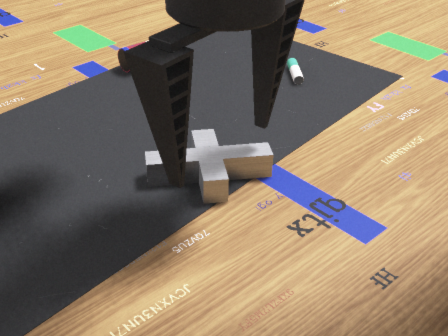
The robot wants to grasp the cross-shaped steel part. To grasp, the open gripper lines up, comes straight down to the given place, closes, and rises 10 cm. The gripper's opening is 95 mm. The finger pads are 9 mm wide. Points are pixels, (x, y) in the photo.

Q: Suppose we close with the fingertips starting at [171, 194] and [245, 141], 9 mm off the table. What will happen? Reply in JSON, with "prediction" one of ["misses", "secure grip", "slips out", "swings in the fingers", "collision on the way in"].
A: {"prediction": "secure grip"}
